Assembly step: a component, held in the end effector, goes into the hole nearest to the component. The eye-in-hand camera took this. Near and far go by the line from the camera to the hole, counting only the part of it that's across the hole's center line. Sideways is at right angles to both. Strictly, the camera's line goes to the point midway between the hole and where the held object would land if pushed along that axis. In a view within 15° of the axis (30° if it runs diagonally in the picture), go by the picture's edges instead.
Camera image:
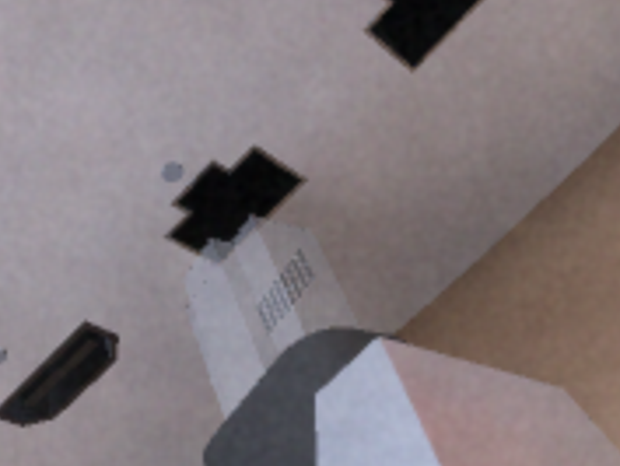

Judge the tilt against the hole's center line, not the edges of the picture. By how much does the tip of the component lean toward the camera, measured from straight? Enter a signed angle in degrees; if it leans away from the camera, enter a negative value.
3.0°
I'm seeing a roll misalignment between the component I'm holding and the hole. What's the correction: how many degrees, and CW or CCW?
14.5° CW
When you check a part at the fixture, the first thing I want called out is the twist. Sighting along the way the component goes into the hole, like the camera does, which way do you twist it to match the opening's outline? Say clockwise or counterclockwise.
clockwise
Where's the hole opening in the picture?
[235, 208]
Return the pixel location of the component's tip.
[246, 268]
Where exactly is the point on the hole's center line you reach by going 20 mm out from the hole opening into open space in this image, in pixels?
[307, 367]
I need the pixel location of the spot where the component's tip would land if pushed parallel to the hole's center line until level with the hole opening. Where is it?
[221, 211]
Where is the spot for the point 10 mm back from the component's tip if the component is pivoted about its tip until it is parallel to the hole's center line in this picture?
[283, 351]
